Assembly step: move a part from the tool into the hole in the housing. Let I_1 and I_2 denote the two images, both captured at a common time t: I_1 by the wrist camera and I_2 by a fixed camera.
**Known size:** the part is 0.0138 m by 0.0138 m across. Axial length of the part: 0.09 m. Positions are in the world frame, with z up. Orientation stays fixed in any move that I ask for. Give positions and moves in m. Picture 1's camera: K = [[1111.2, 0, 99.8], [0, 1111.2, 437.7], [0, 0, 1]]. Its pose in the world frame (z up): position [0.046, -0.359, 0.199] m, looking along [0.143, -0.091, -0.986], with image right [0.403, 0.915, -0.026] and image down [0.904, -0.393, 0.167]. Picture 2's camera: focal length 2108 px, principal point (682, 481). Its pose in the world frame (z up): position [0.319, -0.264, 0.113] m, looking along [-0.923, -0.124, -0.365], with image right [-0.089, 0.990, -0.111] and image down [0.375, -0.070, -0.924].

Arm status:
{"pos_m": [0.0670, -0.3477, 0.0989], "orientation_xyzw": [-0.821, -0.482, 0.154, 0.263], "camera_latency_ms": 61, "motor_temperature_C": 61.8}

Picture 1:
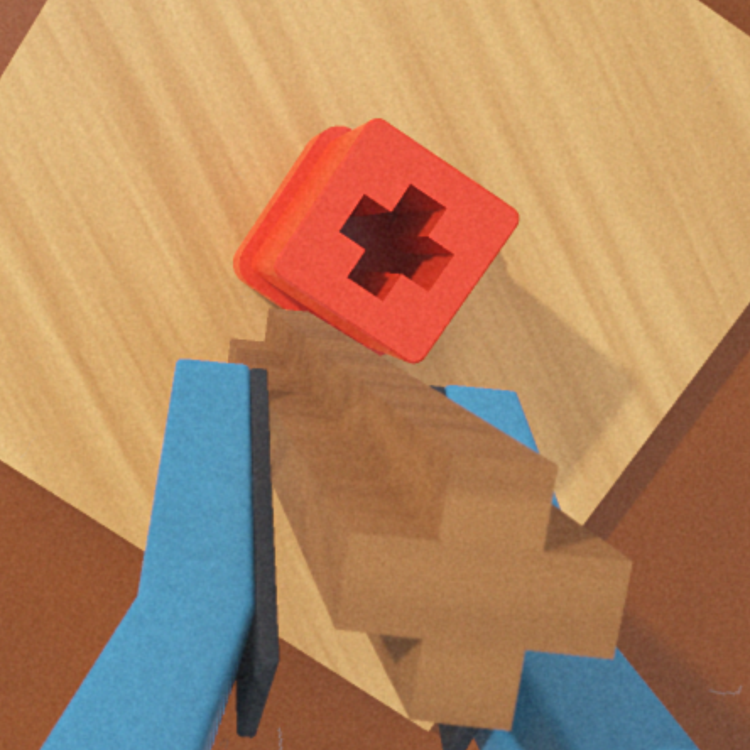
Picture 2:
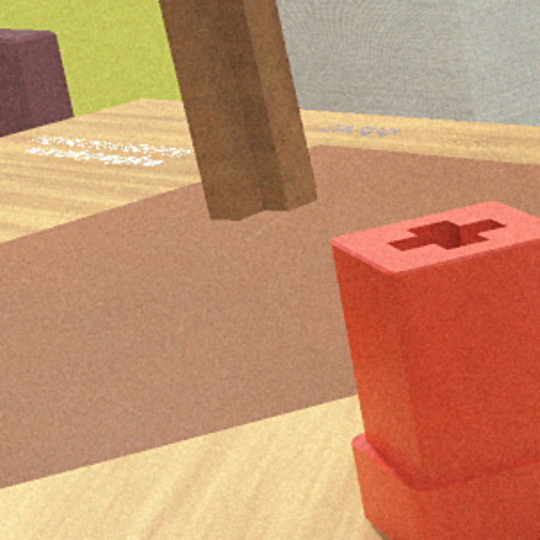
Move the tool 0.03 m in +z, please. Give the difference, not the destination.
[0.0000, 0.0000, 0.0300]

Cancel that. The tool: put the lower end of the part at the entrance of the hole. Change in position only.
[-0.0076, 0.0208, -0.0079]
